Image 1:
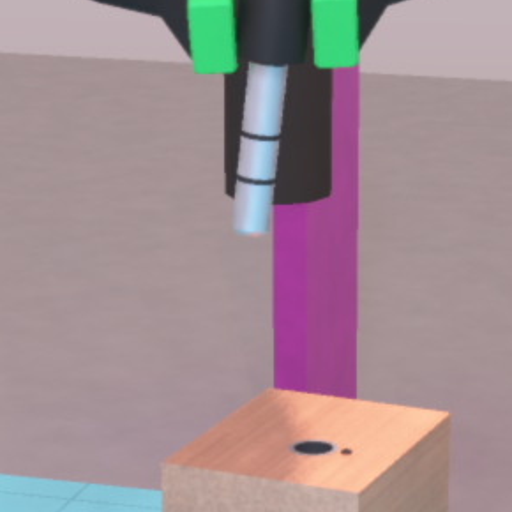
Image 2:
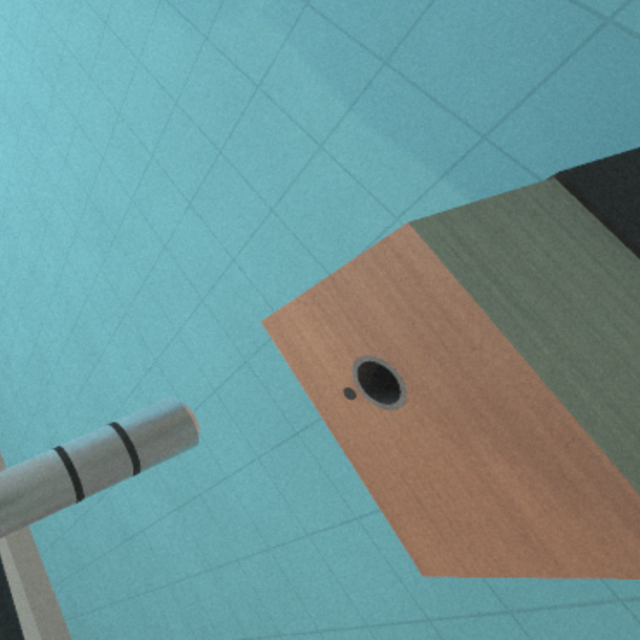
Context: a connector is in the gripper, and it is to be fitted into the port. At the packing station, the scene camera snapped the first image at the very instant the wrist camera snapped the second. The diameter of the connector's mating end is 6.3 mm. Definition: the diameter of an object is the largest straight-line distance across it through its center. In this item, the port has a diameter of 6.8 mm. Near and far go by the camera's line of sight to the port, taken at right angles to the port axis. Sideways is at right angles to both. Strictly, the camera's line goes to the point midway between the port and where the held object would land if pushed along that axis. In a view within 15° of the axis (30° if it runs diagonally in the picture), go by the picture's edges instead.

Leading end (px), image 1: (249, 232)
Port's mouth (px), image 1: (313, 448)
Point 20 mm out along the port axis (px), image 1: (313, 337)
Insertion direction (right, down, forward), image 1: [-0.01, 0.96, 0.28]
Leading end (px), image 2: (188, 418)
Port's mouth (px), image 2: (378, 382)
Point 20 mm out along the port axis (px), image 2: (277, 423)
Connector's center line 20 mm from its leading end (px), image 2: (44, 484)
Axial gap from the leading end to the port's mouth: 38.5 mm
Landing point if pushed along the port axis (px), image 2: (408, 334)
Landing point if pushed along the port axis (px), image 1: (251, 448)

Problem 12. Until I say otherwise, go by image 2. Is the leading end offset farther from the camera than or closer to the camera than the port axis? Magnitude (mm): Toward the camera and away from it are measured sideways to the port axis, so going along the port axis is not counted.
Closer, 9.8 mm

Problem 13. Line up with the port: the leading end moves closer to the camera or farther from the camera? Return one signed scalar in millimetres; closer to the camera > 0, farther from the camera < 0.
-9.8

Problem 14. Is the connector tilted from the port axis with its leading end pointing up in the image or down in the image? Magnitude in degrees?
Up, 3°

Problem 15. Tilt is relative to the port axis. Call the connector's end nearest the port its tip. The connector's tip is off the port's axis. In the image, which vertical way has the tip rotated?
Up

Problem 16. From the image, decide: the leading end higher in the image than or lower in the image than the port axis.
Higher

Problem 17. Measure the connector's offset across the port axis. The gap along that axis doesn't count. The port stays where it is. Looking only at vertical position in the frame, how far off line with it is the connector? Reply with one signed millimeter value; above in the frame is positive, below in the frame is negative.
+4.5 mm

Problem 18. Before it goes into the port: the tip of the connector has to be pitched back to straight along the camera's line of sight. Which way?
Away from the lens

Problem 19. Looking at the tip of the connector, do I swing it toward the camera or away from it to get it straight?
Away

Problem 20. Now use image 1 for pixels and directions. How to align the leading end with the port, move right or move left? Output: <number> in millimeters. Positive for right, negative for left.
10.8

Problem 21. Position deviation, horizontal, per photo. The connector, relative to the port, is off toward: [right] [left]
Left
